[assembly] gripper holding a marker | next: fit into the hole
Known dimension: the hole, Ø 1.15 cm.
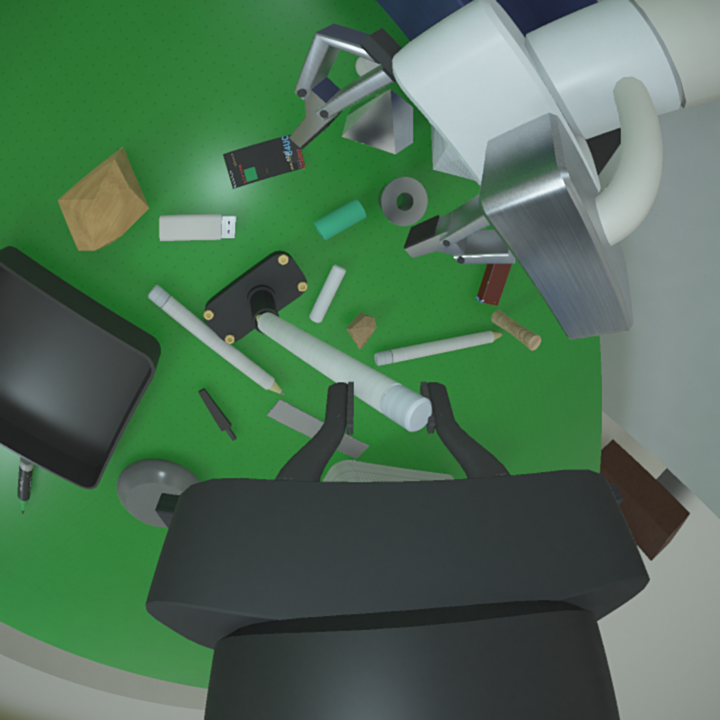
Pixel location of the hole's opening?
(266, 321)
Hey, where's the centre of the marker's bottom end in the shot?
(256, 316)
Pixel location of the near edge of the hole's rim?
(264, 312)
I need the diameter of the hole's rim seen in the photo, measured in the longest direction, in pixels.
20
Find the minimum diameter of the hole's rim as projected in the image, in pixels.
18
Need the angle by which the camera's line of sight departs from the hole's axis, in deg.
24
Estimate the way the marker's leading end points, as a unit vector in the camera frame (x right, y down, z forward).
[-0.59, -0.32, 0.74]
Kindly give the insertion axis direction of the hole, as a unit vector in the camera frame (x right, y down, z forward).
[-0.31, -0.48, 0.82]
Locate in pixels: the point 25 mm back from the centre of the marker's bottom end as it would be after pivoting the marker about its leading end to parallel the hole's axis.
(259, 334)
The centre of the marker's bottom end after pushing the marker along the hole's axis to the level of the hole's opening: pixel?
(256, 314)
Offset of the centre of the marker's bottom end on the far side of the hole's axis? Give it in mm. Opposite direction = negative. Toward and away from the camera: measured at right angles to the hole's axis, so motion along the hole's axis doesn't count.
-5.6
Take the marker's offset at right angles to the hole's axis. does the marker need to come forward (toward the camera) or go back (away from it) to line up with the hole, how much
back, 5.6 mm
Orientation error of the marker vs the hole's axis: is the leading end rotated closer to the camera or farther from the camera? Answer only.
Farther
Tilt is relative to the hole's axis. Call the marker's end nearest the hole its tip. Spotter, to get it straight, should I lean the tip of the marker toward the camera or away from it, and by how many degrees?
Toward the camera, 5°
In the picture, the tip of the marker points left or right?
left
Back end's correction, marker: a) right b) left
b
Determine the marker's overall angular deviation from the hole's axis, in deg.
19
